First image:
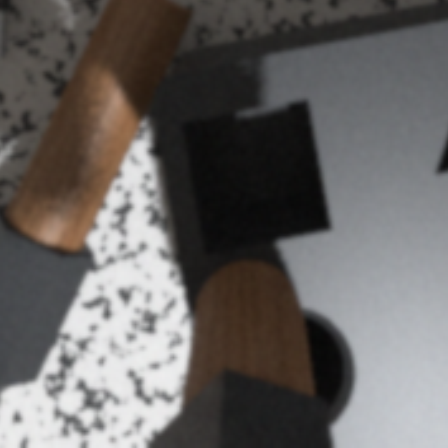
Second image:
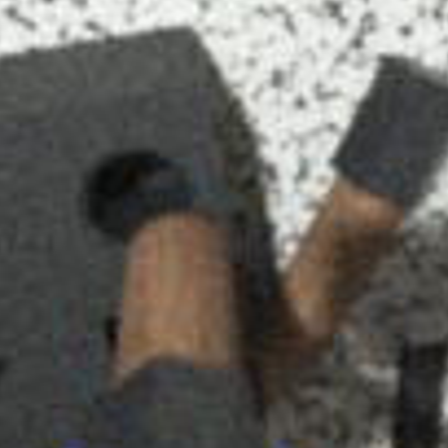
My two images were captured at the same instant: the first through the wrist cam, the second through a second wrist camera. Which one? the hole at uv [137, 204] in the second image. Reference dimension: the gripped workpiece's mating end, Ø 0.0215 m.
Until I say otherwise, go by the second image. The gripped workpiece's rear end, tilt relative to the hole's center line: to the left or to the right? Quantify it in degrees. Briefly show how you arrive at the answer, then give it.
Tip at (179, 260)
50 mm back along its center line: (178, 383)
If it were straight, that would be at (178, 383)
The difference has a component of 0.0 px to the right
At about 6.01 px/mm, that's 0.0 / 6.01 = 0.0 mm
Its rear end leans asin(0.0 / 50) = 0° that way
Answer: 0°

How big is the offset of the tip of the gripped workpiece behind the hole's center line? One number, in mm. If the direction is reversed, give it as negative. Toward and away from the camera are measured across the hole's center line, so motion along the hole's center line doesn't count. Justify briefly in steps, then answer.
The second image: tip at (179, 260), hole at (137, 204)
The first image: tip at (248, 316), hole at (292, 373)
Let g be the gap along the axis, d the offset away from the second image's camera, and s the offset to the right in the second image
s ≈ 9.5 mm
In the second image it looks 10.9 mm out along the axis: 0.38 g + 0.93 d - 0.05 s = 10.9
In the first image it looks -11.0 mm out along the axis: 0.35 g - 0.92 d - 0.15 s = -11.0
Solving: g = 2.3 mm, d = 11.3 mm
Answer: 11.3
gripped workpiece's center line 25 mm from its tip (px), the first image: (248, 364)
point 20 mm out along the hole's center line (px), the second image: (133, 243)
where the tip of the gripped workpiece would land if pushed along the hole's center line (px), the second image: (179, 255)
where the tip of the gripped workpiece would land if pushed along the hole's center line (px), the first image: (248, 312)
